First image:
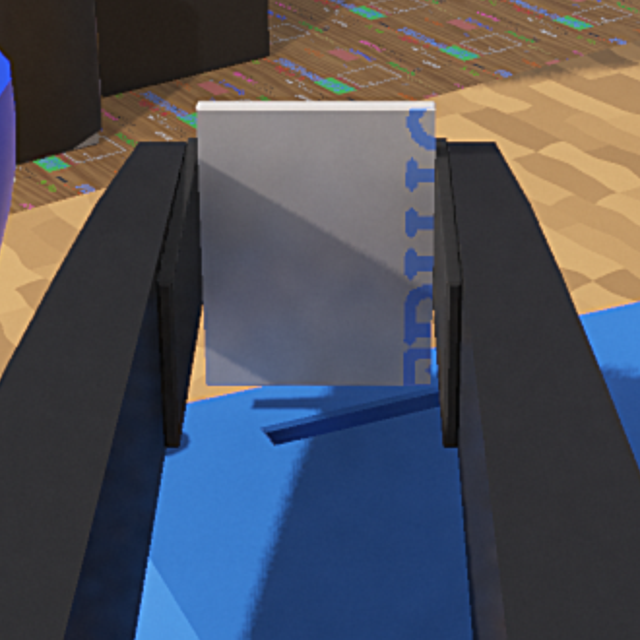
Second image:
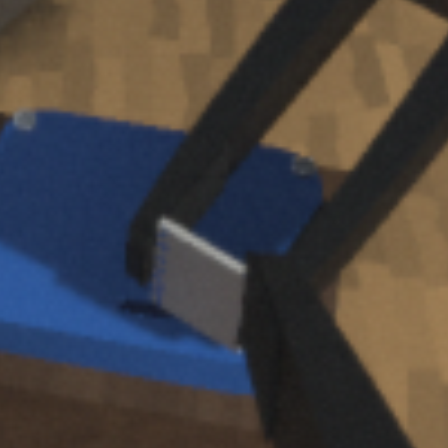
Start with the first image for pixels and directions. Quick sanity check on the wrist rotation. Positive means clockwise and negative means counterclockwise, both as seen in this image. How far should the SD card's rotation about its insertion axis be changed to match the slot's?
-25°
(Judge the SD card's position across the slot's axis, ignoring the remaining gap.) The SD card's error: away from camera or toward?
Away from the camera.
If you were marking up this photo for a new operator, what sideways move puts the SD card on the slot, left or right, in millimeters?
Right, 6 mm
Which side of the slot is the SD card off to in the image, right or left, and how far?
Left, 6 mm
